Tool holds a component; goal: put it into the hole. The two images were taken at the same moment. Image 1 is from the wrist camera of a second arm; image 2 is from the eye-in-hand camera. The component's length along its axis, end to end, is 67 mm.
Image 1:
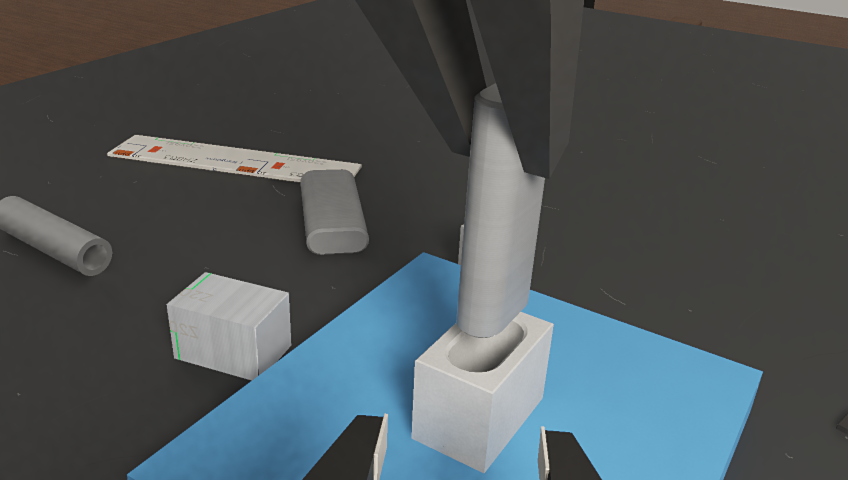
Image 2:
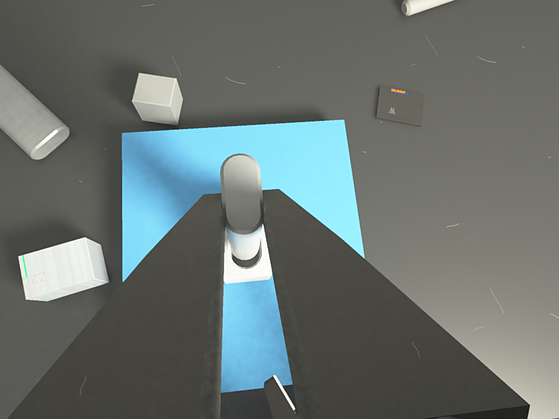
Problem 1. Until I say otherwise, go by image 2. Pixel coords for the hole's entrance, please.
(244, 238)

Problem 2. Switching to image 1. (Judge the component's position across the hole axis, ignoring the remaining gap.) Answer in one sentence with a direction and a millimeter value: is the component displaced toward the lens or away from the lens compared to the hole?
It is displaced 1.6 mm away from the lens.

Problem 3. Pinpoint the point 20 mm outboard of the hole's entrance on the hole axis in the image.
(493, 282)

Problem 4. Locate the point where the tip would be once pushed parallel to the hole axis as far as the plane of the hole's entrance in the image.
(490, 337)

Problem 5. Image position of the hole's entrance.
(487, 340)

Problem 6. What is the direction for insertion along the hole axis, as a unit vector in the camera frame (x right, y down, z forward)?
[-0.04, 0.87, 0.48]

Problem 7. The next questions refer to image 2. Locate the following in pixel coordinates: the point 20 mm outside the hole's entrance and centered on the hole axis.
(243, 230)

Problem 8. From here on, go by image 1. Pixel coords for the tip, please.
(492, 313)

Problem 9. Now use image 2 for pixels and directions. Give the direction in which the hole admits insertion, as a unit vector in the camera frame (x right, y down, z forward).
[-0.07, 0.25, 0.97]

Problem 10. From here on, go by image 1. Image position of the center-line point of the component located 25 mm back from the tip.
(500, 237)

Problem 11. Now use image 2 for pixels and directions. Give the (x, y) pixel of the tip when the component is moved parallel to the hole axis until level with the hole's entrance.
(243, 234)

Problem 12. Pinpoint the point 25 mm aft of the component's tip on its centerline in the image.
(243, 220)

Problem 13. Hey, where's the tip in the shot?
(243, 231)

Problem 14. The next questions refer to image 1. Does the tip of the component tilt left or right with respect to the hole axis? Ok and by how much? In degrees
0 degrees
